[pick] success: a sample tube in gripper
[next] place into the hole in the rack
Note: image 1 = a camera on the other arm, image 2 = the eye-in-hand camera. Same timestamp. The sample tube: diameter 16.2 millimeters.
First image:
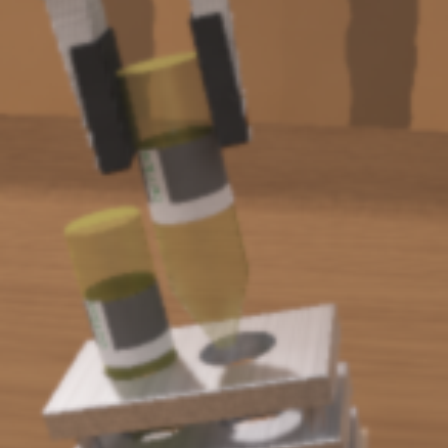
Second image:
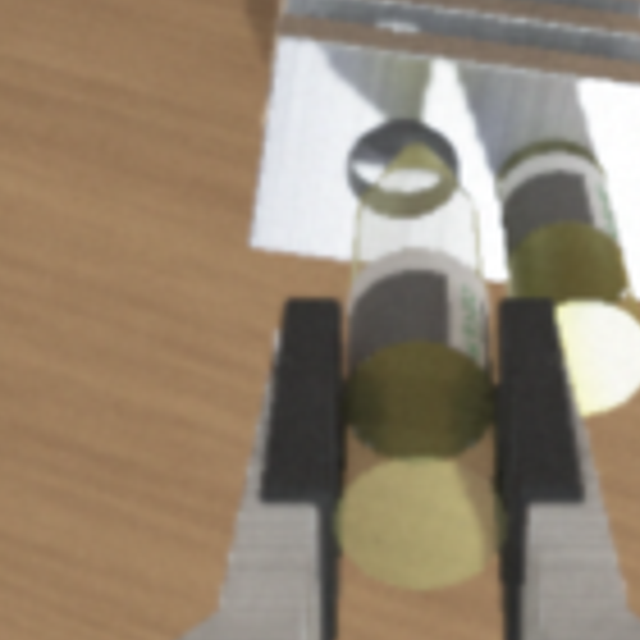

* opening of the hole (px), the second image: [403, 170]

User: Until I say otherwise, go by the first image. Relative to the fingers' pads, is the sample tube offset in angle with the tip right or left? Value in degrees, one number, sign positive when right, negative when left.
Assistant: 0
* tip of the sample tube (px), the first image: [225, 344]

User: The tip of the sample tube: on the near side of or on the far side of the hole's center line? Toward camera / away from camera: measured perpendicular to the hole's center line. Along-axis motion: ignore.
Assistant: near side
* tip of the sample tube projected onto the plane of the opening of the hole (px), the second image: [416, 141]
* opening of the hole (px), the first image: [237, 348]
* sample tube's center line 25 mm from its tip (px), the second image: [417, 278]
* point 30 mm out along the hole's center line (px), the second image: [403, 320]
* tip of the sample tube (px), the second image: [416, 155]
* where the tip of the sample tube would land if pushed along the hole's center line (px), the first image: [229, 359]
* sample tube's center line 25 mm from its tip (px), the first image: [197, 230]
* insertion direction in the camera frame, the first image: [0.21, 0.93, 0.30]
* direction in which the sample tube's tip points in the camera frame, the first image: [0.21, 0.93, 0.30]
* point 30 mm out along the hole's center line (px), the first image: [205, 214]
